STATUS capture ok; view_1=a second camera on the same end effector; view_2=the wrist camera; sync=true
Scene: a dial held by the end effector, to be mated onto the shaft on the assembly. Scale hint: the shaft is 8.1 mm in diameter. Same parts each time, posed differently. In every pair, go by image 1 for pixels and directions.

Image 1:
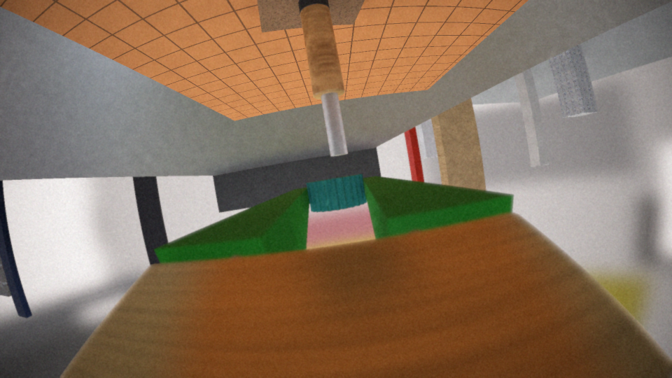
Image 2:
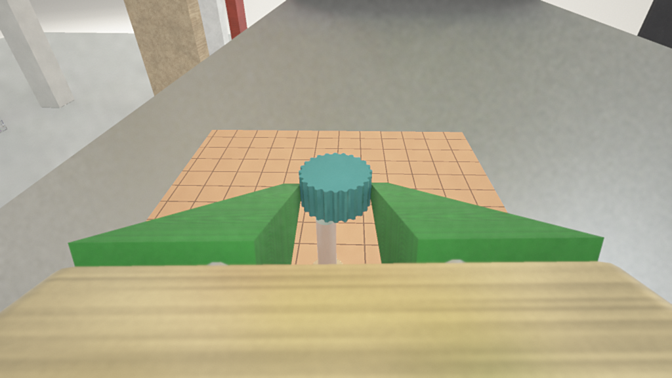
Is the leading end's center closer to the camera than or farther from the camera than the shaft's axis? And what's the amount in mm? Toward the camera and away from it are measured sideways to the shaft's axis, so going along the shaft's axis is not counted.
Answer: closer, 2 mm
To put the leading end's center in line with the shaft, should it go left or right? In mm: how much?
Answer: right, 4 mm
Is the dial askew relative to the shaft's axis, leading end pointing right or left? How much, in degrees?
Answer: 0 degrees
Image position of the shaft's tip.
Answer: (339,155)
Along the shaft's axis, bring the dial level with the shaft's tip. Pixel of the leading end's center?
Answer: (330,156)
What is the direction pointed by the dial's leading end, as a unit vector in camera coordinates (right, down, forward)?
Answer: [-0.16, -0.99, -0.05]

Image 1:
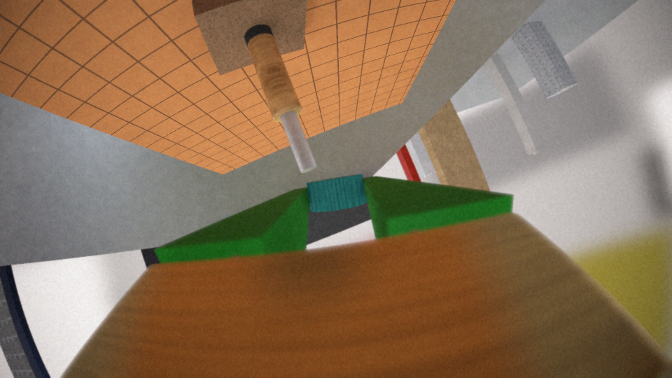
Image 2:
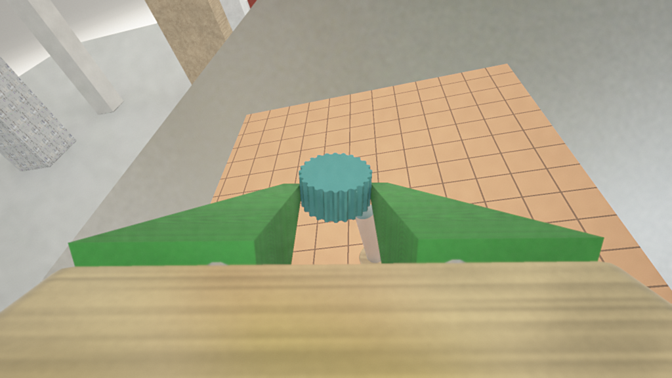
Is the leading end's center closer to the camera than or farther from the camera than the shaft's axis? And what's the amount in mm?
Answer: 0 mm
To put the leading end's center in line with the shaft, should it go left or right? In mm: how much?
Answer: left, 9 mm
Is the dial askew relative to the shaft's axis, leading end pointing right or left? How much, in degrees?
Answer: right, 12 degrees
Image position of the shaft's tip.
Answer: (309,169)
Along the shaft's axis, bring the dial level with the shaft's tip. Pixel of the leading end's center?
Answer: (327,161)
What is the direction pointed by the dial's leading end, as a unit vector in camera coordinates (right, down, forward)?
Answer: [-0.16, -0.99, -0.05]
